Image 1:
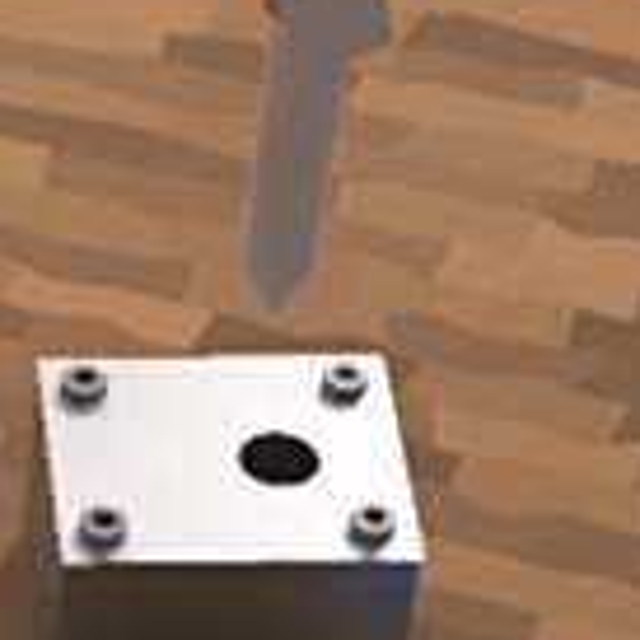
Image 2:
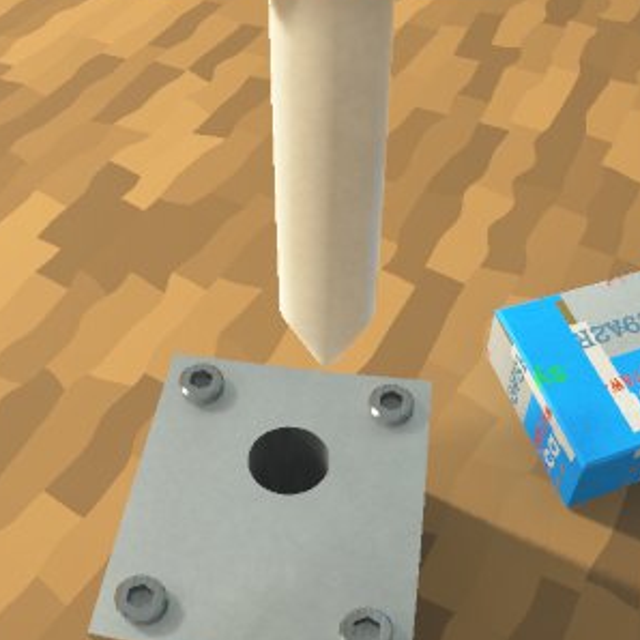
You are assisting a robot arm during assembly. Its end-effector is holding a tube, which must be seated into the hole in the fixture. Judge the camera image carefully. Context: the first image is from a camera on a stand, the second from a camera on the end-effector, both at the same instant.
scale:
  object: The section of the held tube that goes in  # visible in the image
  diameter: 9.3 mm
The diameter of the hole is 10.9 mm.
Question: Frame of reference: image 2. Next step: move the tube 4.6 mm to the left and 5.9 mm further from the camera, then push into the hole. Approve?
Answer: Yes. It's already straight, so go ahead.
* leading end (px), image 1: (270, 309)
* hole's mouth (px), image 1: (279, 459)
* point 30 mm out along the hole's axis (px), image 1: (306, 280)
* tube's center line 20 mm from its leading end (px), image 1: (289, 180)
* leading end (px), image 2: (327, 356)
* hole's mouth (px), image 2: (288, 460)
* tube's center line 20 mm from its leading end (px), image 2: (329, 215)
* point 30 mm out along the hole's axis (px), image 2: (282, 315)
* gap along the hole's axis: 30.1 mm
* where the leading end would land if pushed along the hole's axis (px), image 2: (324, 497)
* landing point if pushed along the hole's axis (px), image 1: (244, 489)

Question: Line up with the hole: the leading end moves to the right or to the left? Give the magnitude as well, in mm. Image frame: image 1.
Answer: 3.8 mm right

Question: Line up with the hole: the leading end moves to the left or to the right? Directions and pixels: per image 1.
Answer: right

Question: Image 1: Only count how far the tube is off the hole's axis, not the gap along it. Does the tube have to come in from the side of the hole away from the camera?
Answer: No
